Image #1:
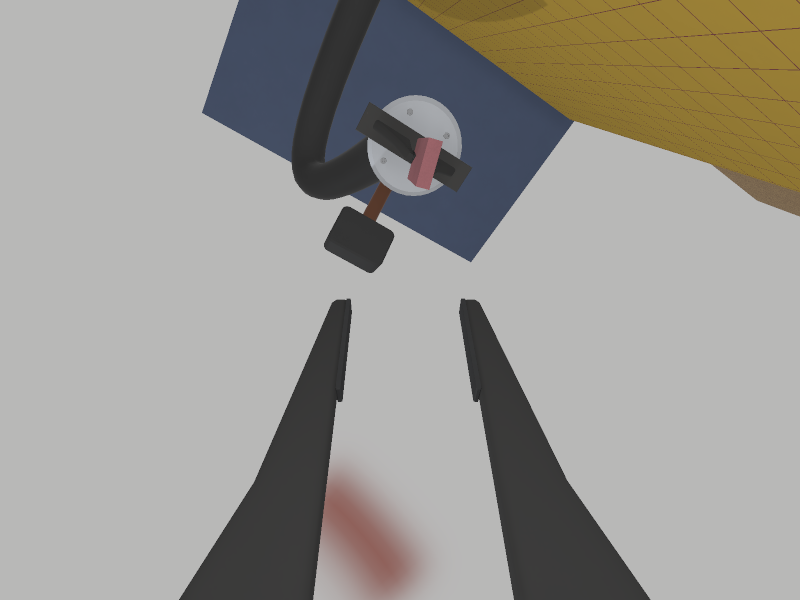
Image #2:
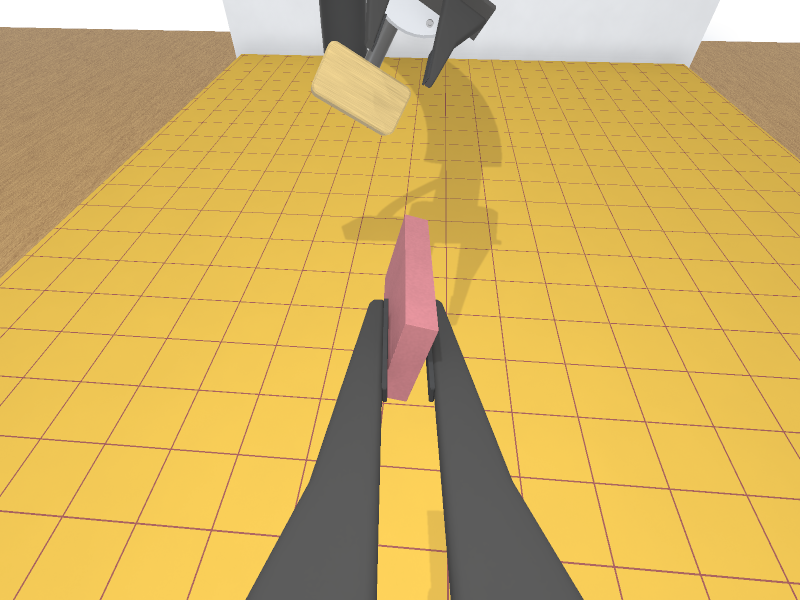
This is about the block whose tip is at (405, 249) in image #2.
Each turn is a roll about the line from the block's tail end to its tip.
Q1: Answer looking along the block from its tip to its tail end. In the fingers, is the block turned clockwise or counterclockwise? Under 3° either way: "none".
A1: counterclockwise
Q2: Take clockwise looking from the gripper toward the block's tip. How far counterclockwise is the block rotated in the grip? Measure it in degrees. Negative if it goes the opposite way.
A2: -15
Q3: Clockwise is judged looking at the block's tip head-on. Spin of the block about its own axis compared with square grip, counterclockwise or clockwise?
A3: counterclockwise
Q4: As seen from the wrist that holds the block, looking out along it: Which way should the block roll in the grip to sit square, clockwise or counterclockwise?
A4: counterclockwise
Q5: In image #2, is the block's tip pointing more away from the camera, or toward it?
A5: away
